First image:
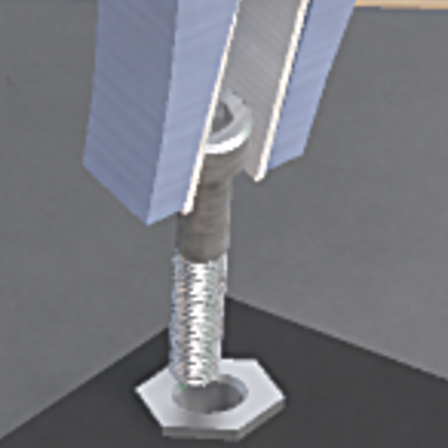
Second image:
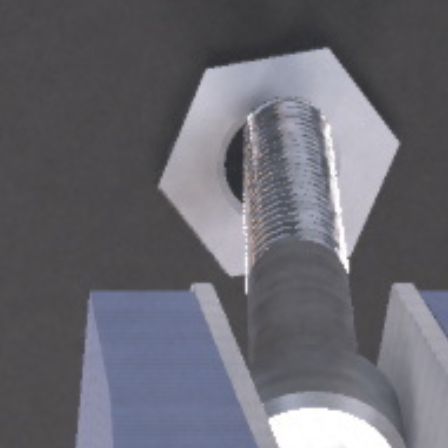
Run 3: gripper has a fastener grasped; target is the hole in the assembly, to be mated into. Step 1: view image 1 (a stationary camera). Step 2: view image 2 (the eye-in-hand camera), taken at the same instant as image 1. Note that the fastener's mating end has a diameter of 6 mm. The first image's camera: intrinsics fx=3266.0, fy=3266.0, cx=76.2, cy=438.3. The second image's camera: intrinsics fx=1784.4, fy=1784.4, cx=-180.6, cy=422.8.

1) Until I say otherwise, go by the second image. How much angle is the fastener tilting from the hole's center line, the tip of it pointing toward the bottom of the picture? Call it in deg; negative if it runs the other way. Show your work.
Tip at (286, 134)
30 mm back along its center line: (301, 341)
If it were straight, that would be at (428, 175)
The difference has a component of 172.1 px toward the bottom of the picture
At about 18.2 px/mm, that's 172.1 / 18.2 = 9.5 mm
Its rear end leans asin(9.5 / 30) = 18° that way, so its tip points toward the top of the picture
=> -18
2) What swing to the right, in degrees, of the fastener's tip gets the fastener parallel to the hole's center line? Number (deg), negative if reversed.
-11
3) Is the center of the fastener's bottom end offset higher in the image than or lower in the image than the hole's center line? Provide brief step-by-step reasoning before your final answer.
Tip at (286, 134), hole at (278, 164)
Gap along the axis ≈ 2.5 mm
Pushed straight in, it lands at (277, 131)
Its miss has a component of 32.4 px toward the top of the picture
Scale that way ≈ 14.14 px/mm
Offset = 32.4 / 14.14 = 2.3 mm
=> Higher
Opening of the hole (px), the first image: (209, 392)
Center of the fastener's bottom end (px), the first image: (194, 367)
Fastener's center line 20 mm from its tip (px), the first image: (200, 259)
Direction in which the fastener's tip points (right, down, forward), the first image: [-0.01, 0.58, 0.81]
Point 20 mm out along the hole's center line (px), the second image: (361, 193)
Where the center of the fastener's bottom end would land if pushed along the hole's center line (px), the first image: (194, 386)
